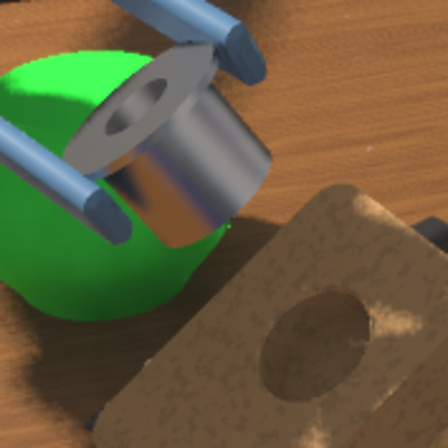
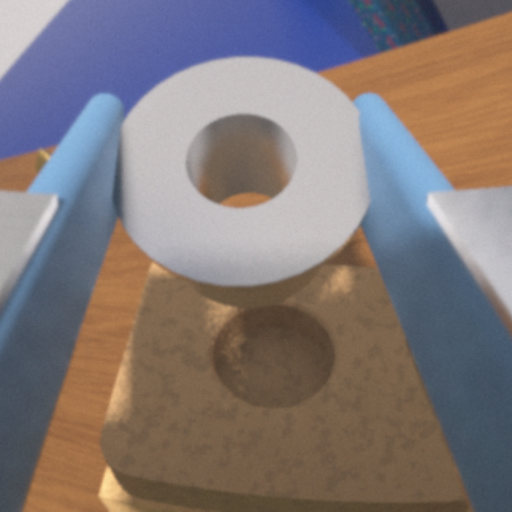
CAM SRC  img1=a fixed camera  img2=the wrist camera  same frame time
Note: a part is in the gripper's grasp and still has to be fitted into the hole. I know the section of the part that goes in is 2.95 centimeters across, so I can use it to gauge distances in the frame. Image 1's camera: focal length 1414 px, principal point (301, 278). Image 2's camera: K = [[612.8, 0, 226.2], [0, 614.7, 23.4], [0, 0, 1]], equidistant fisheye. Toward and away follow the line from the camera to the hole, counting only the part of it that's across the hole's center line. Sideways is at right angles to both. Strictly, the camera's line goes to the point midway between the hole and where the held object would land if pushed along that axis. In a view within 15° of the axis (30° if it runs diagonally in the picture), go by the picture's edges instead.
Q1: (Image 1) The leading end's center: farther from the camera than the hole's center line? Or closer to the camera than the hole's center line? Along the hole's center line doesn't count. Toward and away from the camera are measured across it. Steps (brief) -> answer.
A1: Image 1: leading end at (215, 195), hole at (311, 343)
Image 2: leading end at (249, 232), hole at (274, 352)
Let g be the gap along the axis, d the offset away from image 1's camera, and s the offset to the right in image 1
s ≈ 7.1 mm
In image 1 it looks 36.0 mm out along the axis: 0.72 g + 0.69 d - 0.01 s = 36.0
In image 2 it looks 21.3 mm out along the axis: 0.48 g - 0.88 d + 0.03 s = 21.3
Solving: g = 48.0 mm, d = 2.2 mm
Answer: farther
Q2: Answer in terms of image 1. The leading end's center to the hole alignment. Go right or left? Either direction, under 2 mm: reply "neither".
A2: left
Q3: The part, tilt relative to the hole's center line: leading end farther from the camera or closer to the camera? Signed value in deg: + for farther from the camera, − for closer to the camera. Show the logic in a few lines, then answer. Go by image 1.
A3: If it were straight, the part would be seen about 53° from end-on
It's seen about 69° from end-on
Its back end leans 69 - 53 = 16° farther from the camera, so its leading end points closer to the camera
Answer: -16
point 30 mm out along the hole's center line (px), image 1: (241, 271)
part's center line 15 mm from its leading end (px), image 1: (169, 144)
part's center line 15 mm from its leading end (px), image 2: (244, 193)
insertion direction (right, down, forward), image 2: [0.00, 0.86, 0.51]
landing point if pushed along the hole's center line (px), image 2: (243, 355)
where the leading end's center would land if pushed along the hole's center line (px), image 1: (329, 317)
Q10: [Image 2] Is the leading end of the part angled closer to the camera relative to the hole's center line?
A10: no
